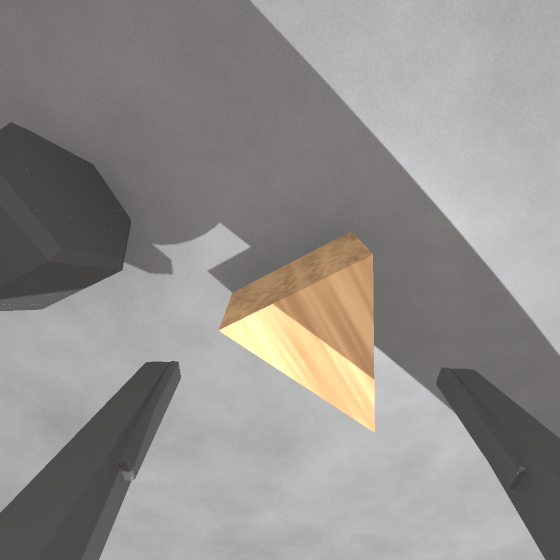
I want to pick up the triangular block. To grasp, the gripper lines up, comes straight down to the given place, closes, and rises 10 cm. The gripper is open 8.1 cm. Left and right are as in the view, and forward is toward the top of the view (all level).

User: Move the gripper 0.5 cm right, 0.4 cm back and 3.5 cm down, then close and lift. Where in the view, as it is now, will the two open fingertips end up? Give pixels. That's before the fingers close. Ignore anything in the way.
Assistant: [219, 319] and [405, 323]

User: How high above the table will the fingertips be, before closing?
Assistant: 1.0 cm

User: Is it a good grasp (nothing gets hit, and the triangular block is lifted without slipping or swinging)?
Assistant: Yes.
